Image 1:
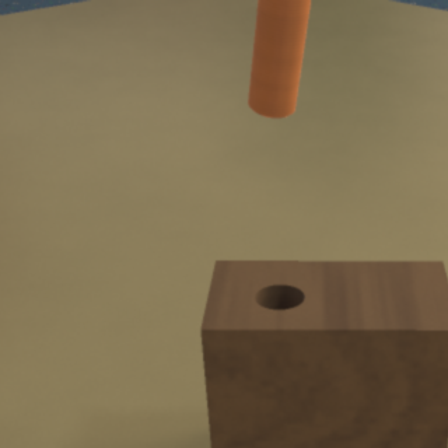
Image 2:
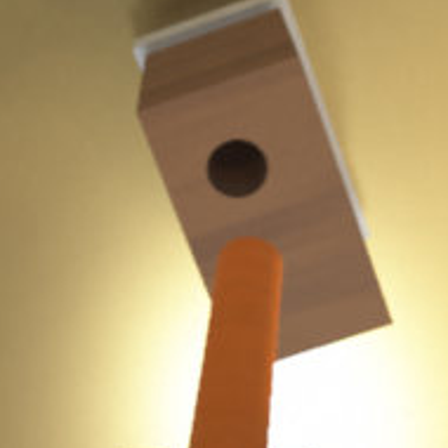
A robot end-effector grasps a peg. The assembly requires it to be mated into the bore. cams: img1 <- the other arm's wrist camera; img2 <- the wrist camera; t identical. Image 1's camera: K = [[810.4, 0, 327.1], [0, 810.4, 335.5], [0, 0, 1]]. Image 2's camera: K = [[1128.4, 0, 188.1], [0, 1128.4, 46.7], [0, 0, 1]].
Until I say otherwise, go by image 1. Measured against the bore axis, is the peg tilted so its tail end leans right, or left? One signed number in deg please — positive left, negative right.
-8
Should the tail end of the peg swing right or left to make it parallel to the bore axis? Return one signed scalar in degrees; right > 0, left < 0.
-8
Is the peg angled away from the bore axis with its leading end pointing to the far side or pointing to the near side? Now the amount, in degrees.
11° to the far side
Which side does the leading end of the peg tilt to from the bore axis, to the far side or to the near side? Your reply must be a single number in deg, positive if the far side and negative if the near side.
11
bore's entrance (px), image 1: (279,297)
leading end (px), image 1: (271,107)
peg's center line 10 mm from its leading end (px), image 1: (278,47)
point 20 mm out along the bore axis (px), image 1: (277,195)
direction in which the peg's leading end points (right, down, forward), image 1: [-0.16, 0.72, 0.68]
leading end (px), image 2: (250,262)
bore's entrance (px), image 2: (237,168)
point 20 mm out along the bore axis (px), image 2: (243,219)
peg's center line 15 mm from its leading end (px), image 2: (240,345)
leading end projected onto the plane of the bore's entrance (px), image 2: (237,164)
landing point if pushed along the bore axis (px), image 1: (276,296)
